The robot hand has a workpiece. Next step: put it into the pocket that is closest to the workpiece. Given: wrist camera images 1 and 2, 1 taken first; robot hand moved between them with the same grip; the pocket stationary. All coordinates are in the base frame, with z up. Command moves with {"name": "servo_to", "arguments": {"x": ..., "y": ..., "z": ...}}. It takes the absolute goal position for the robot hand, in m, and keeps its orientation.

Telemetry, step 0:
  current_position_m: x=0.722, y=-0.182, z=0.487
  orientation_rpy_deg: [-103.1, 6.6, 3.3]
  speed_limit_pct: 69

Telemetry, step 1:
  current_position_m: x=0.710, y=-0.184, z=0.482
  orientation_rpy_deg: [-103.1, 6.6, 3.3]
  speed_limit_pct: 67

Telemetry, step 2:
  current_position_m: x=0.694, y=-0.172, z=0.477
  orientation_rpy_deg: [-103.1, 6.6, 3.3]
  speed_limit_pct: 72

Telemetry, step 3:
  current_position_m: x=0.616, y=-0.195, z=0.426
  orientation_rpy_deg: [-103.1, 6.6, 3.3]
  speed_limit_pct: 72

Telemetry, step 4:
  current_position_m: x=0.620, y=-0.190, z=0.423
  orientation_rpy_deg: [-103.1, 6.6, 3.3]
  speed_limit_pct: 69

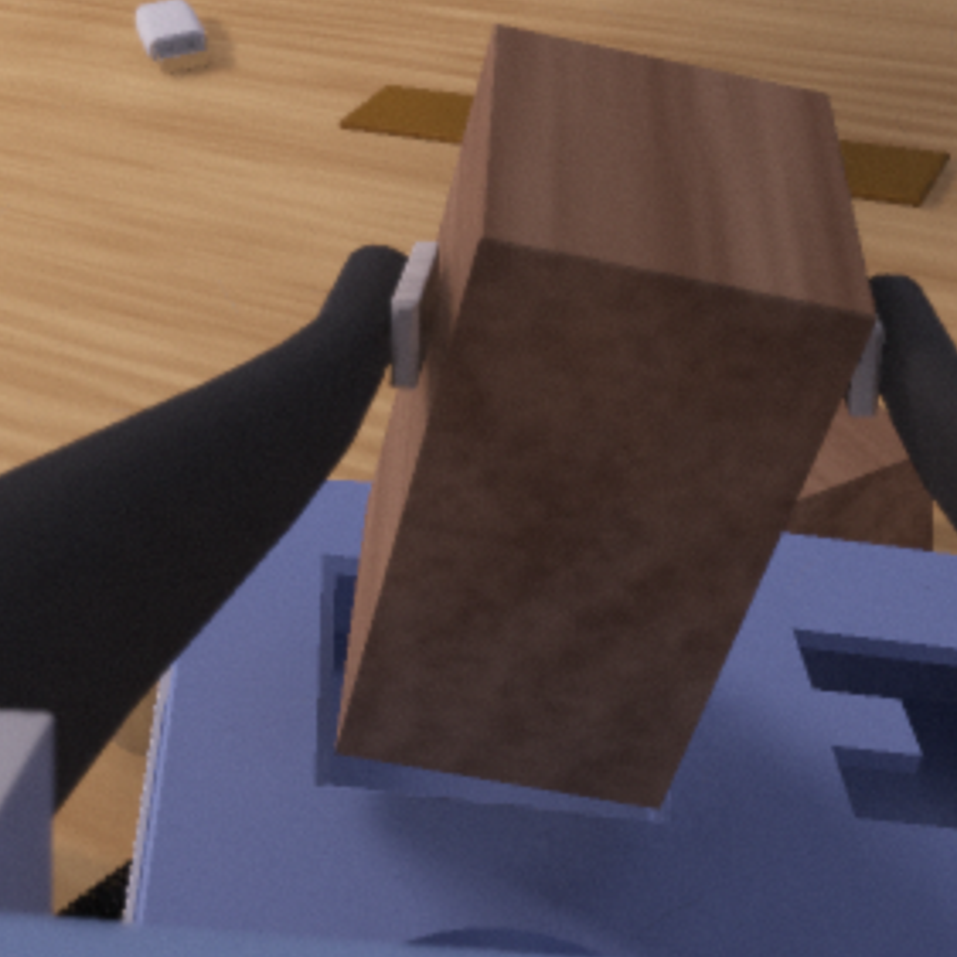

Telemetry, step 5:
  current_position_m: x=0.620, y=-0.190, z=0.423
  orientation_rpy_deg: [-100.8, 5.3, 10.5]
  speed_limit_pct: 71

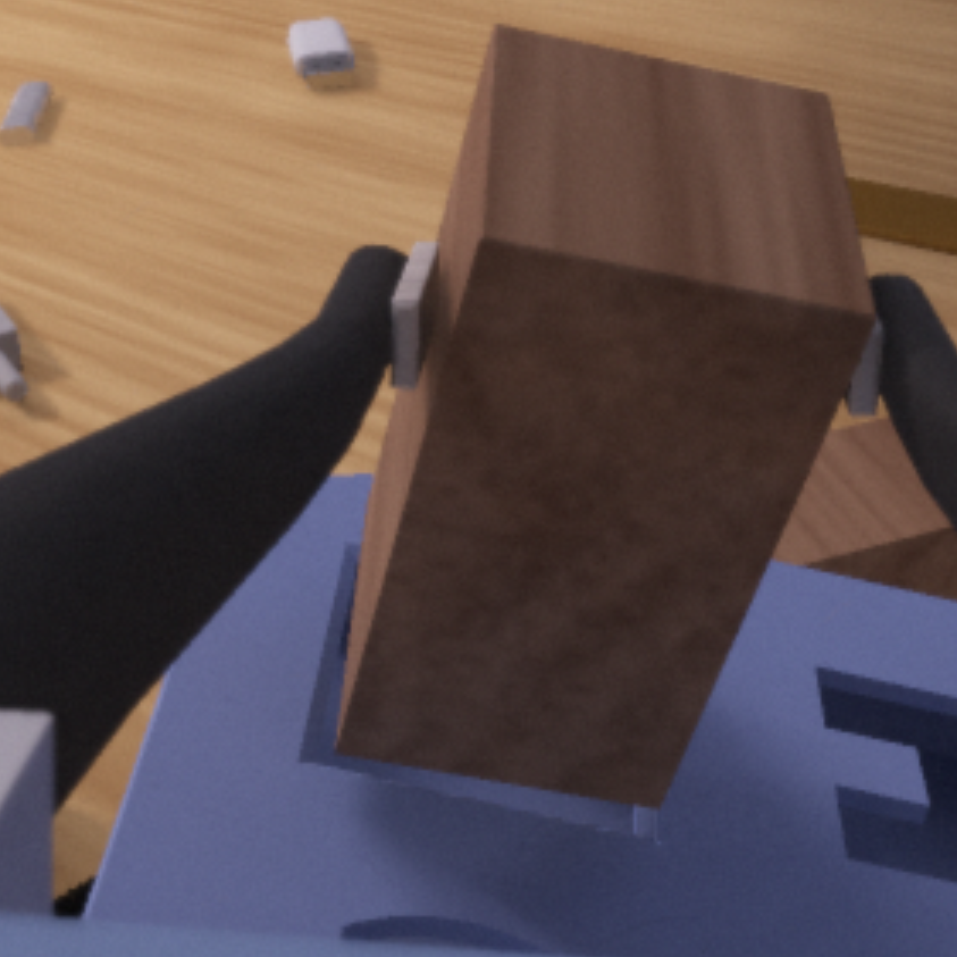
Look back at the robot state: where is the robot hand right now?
x=0.620, y=-0.190, z=0.423
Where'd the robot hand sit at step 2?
x=0.694, y=-0.172, z=0.477
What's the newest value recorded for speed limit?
71%
